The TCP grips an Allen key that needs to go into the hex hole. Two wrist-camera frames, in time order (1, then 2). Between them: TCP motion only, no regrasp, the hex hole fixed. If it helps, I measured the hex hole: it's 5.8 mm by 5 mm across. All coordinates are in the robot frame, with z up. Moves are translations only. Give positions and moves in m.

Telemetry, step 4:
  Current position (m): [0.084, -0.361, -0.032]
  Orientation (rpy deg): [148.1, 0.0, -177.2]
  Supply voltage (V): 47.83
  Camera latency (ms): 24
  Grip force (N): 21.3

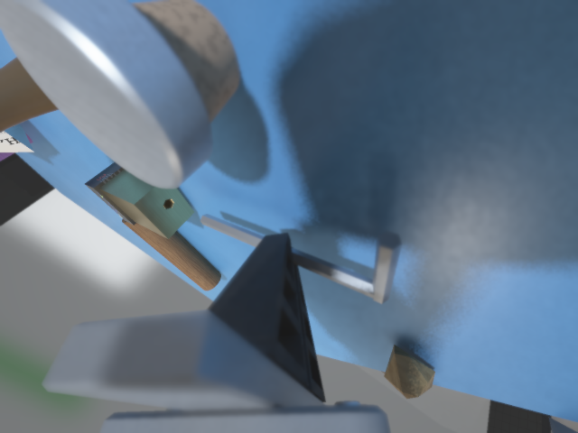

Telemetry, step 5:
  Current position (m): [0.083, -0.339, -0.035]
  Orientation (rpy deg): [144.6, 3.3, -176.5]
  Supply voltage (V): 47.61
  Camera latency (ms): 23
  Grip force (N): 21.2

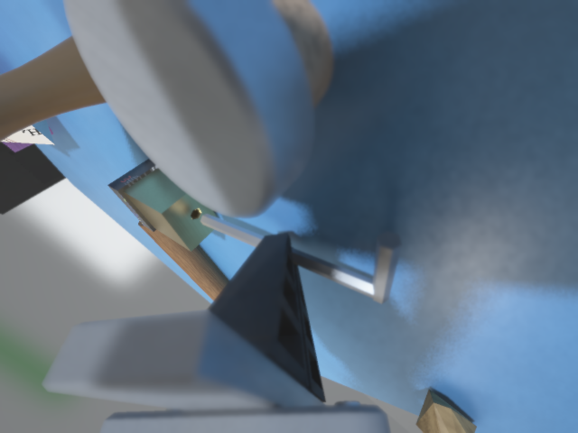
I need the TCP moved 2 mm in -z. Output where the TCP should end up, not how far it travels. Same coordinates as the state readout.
[0.083, -0.339, -0.037]

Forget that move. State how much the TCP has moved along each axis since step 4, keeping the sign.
[-0.001, 0.022, -0.003]

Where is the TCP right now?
[0.083, -0.339, -0.035]
